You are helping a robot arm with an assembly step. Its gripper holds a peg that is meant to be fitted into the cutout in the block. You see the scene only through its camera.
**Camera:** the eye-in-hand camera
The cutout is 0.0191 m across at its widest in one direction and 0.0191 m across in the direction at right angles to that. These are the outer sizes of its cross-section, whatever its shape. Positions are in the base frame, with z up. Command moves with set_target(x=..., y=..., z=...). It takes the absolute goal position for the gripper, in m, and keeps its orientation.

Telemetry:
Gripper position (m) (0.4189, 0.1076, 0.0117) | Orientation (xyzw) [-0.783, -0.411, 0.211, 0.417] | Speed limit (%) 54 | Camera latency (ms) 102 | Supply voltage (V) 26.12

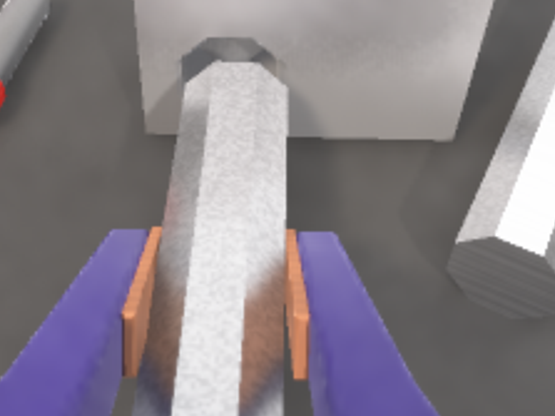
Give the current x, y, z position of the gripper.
(0.4189, 0.1076, 0.0117)
